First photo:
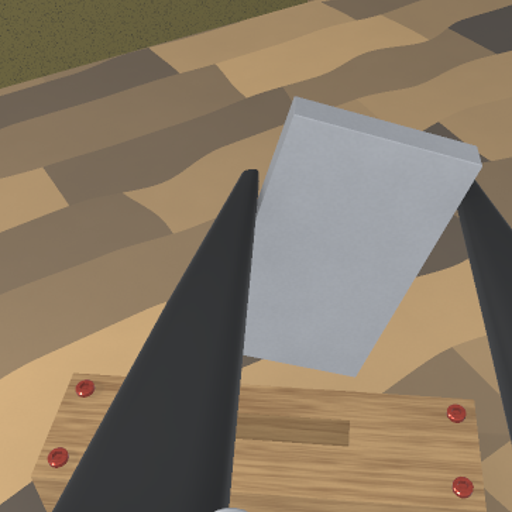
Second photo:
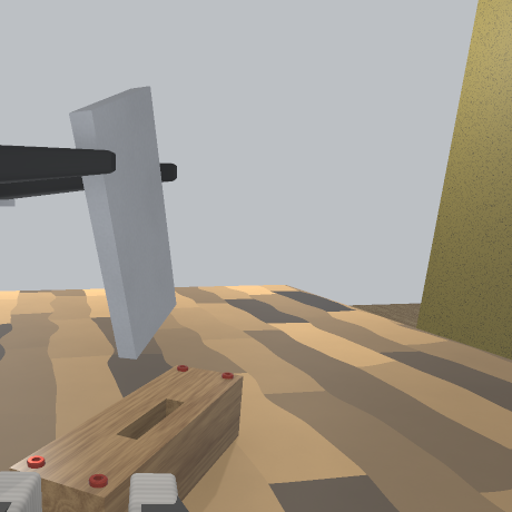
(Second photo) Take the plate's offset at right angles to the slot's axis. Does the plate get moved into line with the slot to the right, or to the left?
right

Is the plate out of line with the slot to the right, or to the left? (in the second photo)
left

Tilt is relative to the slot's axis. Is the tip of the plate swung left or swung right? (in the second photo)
It's swung right.

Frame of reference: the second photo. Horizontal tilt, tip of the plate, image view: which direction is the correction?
Left

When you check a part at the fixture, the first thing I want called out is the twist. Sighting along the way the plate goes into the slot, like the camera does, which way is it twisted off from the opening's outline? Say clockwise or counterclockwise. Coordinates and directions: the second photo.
counterclockwise

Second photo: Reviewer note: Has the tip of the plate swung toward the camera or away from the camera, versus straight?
The tip has swung 16° away from the camera.

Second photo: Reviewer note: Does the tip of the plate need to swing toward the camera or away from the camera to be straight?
The tip needs to swing 16° toward the camera.

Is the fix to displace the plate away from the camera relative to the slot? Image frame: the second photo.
Yes
